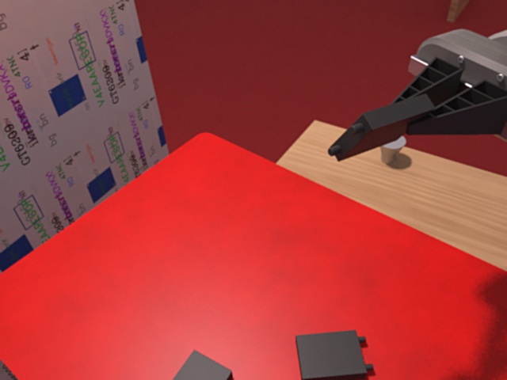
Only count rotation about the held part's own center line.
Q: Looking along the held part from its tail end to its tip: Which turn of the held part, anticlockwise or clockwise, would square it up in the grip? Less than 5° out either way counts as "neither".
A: Clockwise
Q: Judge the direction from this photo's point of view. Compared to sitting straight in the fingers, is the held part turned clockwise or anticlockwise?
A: Clockwise
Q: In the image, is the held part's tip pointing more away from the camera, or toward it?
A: Toward
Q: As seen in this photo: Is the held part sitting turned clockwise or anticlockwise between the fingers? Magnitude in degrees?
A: 30° clockwise
